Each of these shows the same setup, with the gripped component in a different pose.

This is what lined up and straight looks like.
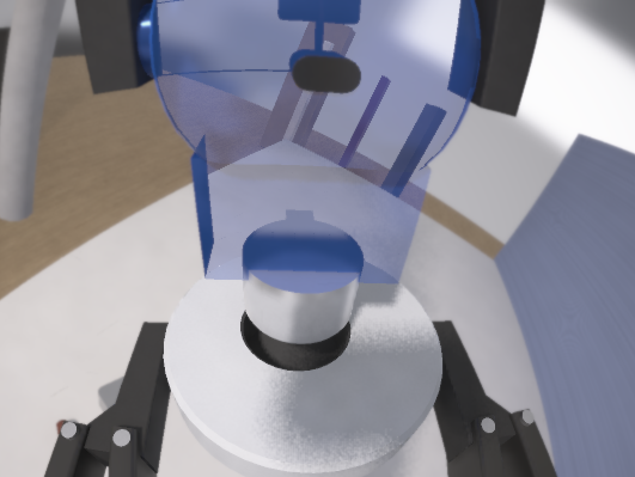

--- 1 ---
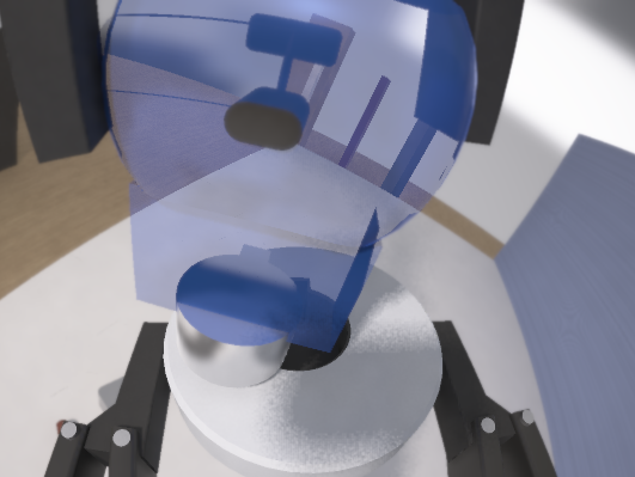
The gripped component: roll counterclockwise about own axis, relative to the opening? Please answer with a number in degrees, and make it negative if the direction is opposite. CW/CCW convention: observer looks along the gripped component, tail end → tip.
-9

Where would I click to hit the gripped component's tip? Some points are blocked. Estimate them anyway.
[231, 342]

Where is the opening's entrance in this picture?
[296, 324]

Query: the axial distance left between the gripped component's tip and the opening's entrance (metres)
0.0033 m

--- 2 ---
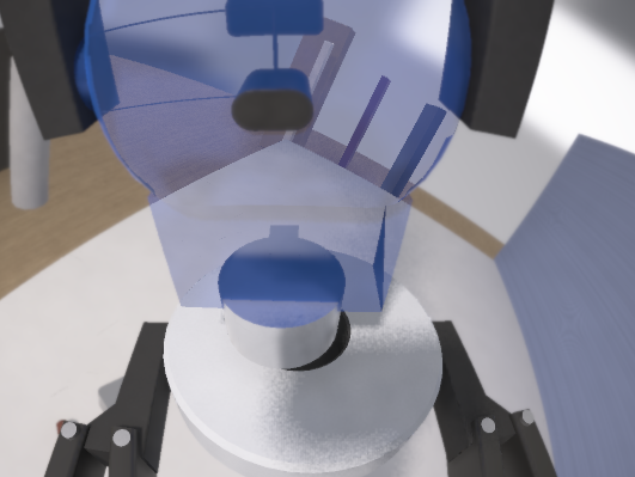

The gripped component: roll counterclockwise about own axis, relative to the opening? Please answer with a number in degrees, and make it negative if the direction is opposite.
-3

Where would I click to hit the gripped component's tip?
[282, 323]

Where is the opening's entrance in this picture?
[296, 324]

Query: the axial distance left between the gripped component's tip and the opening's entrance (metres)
0.0062 m

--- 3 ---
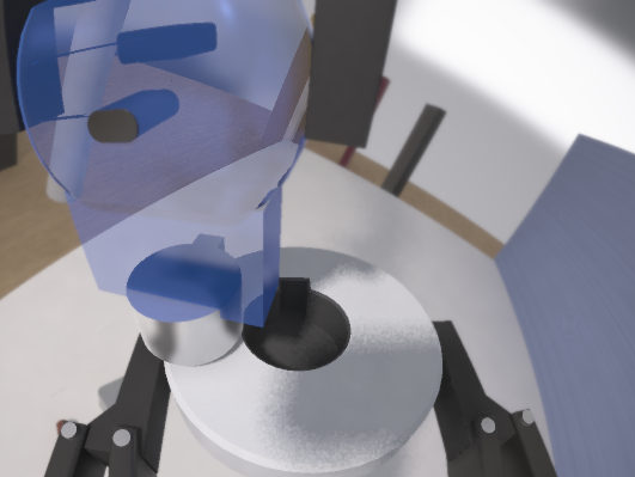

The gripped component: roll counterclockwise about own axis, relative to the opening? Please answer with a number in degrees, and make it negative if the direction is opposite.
-14

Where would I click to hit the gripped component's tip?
[192, 325]

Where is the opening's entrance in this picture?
[296, 324]

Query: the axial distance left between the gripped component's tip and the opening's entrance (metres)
0.0021 m

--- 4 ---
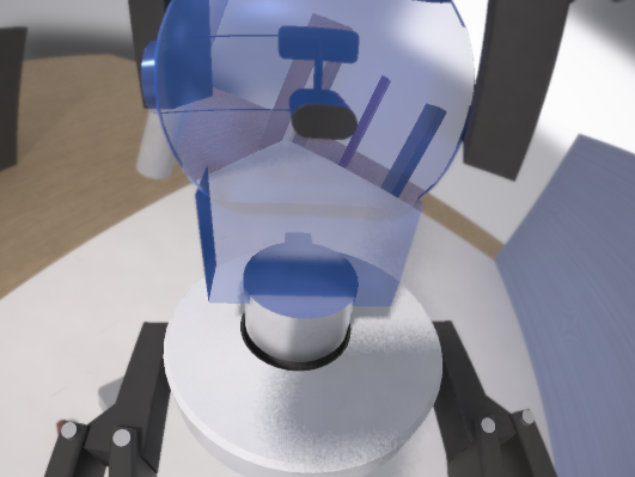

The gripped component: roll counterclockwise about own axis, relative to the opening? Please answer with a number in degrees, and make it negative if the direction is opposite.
0

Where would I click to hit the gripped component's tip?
[296, 322]

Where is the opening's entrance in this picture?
[296, 324]

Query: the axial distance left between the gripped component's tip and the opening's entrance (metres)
0.0011 m

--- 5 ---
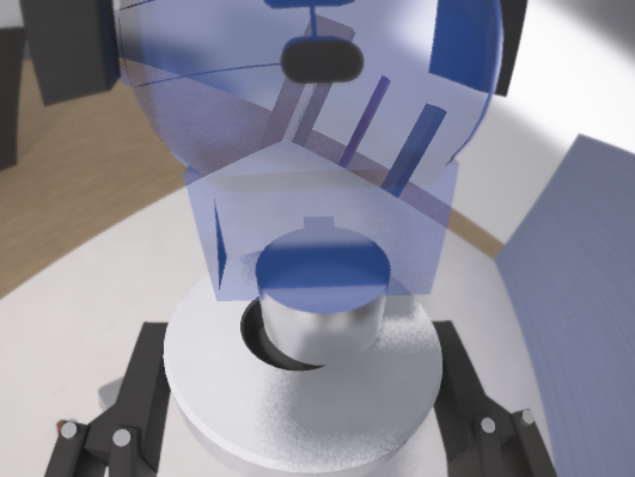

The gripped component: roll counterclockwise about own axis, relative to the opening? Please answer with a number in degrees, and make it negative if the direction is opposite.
-2

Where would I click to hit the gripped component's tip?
[322, 319]

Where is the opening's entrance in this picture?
[296, 324]

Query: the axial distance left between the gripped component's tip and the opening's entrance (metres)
0.0118 m

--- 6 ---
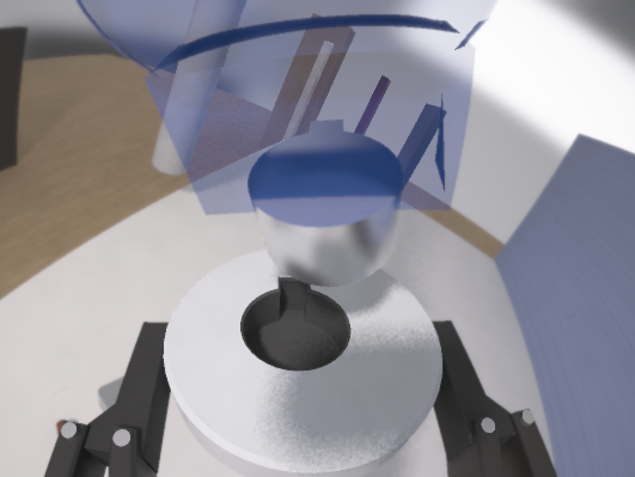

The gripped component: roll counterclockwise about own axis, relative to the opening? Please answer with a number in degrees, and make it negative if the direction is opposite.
-9

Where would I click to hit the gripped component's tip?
[330, 234]

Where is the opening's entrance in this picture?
[296, 324]

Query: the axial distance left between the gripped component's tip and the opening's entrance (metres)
0.0330 m

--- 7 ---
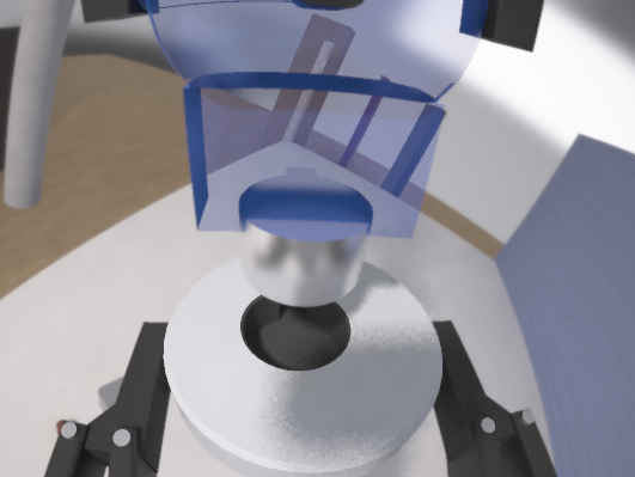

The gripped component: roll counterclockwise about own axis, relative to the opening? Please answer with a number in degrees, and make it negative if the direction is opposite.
0

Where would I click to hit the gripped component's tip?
[300, 266]

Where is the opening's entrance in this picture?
[296, 324]

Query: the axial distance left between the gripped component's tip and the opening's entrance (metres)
0.0218 m
